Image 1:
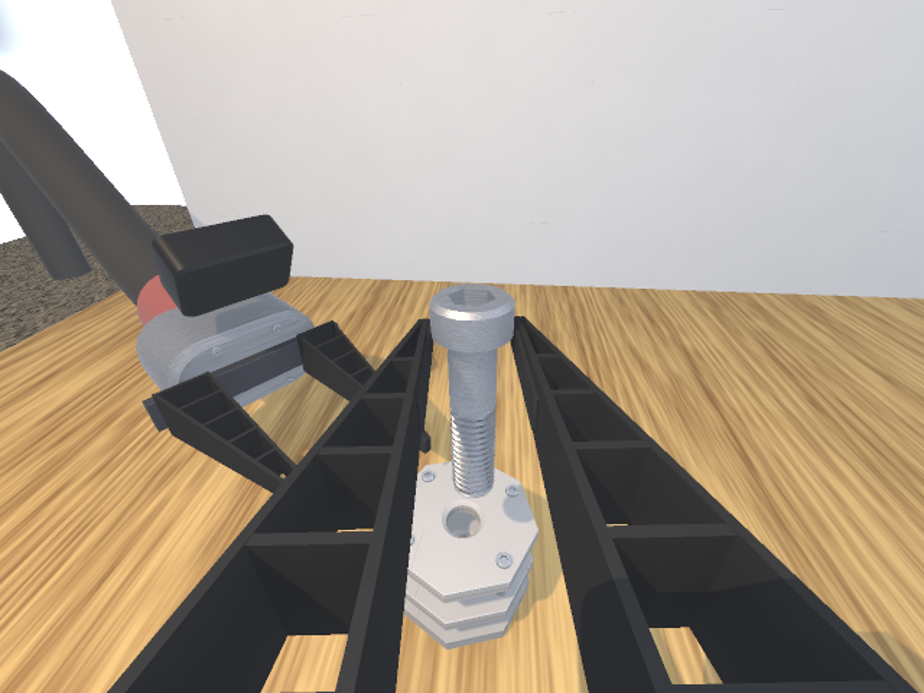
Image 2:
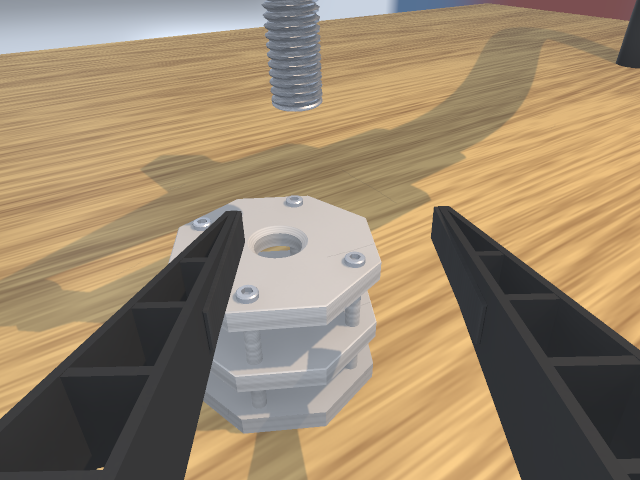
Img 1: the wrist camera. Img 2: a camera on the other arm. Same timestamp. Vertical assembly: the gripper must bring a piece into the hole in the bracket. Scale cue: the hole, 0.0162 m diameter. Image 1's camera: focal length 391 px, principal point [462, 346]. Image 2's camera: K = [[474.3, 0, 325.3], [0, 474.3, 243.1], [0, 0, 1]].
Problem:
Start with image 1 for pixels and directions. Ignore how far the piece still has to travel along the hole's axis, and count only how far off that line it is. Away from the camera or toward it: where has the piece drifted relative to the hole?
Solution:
Toward it
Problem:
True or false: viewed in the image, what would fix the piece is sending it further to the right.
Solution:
False
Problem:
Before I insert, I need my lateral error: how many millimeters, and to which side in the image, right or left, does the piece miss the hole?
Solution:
4.3 mm, right
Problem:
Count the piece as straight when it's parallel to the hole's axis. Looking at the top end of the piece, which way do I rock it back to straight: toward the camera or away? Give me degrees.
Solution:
Toward the camera, 3°
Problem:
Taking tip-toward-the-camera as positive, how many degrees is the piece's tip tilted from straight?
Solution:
3 degrees
